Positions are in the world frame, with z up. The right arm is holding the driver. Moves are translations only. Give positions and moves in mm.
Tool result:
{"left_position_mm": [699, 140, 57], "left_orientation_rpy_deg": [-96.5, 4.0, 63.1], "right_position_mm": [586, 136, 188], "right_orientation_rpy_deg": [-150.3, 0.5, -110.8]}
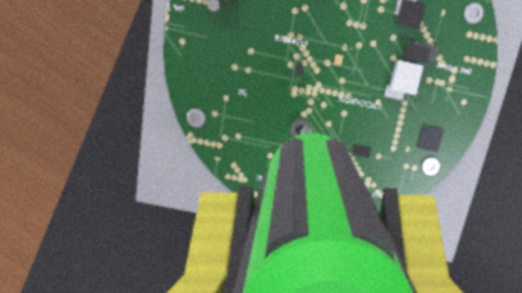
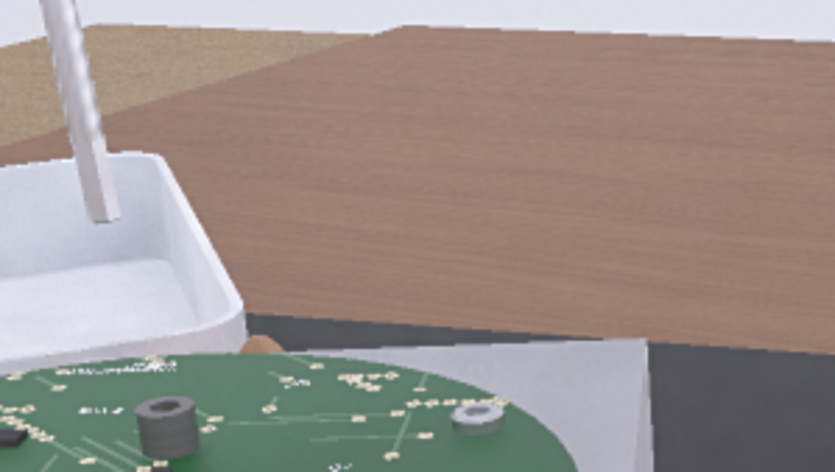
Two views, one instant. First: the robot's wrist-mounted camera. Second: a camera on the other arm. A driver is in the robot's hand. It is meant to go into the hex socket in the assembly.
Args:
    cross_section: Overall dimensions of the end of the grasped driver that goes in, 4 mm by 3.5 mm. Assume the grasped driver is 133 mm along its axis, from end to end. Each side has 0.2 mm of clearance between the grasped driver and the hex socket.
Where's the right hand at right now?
[586, 136, 188]
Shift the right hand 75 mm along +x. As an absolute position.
[661, 136, 188]
